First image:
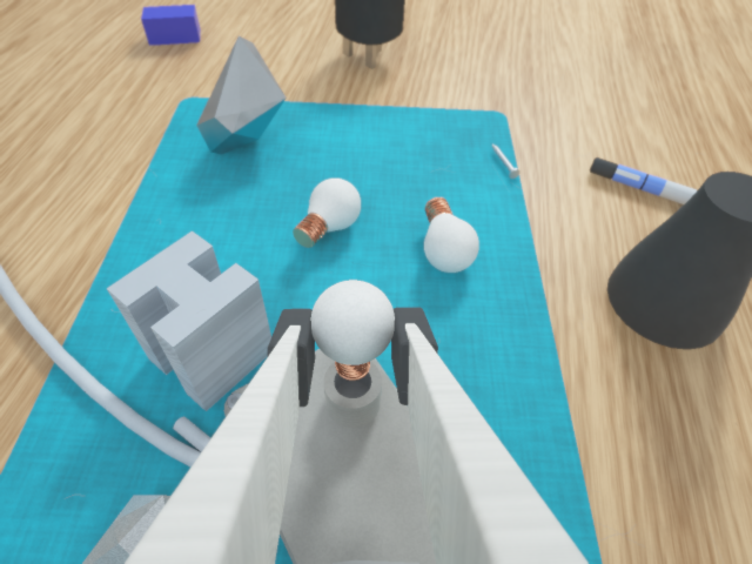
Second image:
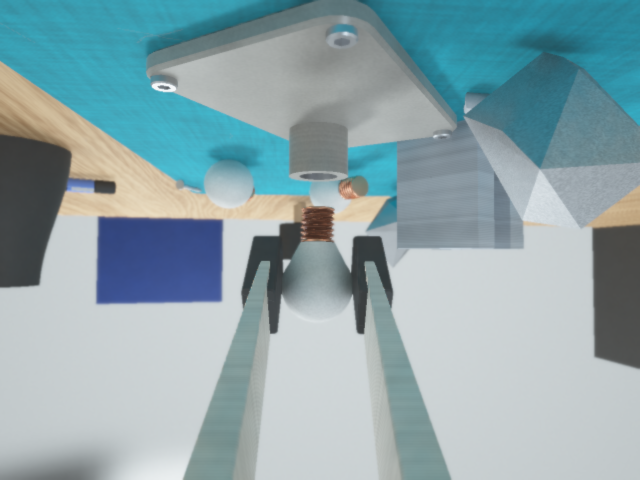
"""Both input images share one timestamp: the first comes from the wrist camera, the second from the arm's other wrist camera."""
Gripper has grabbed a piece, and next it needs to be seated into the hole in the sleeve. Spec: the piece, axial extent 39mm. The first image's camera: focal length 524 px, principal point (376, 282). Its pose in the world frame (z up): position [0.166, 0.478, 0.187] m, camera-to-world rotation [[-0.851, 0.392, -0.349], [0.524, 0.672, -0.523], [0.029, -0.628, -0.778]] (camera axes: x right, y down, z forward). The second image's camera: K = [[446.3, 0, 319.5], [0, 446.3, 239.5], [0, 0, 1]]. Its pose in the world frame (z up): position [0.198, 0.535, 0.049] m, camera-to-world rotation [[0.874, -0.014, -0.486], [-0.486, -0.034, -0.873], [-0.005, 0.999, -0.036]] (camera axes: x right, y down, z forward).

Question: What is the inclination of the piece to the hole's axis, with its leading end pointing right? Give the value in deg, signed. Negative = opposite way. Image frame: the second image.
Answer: 1
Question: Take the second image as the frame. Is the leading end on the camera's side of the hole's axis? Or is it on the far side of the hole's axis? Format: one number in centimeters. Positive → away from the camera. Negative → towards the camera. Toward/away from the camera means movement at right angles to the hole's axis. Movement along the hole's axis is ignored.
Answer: 0.02
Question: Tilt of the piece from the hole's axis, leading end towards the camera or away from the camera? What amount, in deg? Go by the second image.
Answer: 3° away
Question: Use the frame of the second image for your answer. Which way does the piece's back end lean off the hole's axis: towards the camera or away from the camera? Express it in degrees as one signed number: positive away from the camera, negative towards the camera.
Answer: -3
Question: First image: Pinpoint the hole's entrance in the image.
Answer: (352, 381)
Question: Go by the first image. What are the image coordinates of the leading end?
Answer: (352, 364)
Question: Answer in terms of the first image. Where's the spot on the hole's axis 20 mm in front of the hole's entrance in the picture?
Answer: (352, 351)
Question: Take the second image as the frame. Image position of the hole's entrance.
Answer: (318, 176)
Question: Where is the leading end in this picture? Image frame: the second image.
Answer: (318, 208)
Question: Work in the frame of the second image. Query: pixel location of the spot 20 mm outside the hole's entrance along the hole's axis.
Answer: (318, 234)
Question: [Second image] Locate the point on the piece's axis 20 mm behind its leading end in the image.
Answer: (317, 266)
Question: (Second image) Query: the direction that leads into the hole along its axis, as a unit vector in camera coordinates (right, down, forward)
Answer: [0.00, -1.00, 0.04]
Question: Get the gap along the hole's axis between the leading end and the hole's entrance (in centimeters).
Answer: 1.10
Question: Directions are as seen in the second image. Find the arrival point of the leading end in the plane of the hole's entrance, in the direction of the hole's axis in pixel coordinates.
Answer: (318, 176)
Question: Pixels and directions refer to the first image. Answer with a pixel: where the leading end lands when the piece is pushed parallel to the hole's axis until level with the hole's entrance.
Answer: (352, 380)
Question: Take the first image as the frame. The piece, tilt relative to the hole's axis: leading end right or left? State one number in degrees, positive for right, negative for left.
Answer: -1
